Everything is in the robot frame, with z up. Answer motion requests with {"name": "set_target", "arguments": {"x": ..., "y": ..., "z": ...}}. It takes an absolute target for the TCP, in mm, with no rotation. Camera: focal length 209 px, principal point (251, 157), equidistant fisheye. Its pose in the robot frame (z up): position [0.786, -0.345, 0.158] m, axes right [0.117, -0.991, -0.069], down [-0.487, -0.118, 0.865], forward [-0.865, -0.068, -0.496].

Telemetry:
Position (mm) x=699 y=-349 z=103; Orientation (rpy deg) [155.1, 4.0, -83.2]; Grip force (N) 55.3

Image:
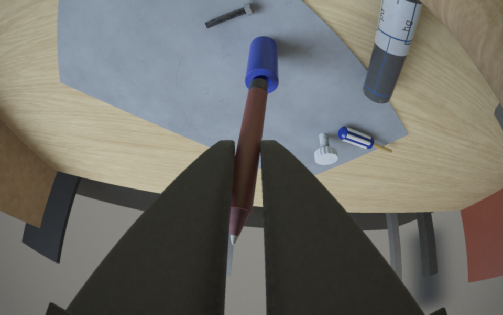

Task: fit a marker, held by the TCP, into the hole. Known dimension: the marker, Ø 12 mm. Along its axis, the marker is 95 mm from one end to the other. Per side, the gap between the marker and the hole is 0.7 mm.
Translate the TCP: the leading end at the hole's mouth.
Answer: {"name": "set_target", "arguments": {"x": 695, "y": -351, "z": 96}}
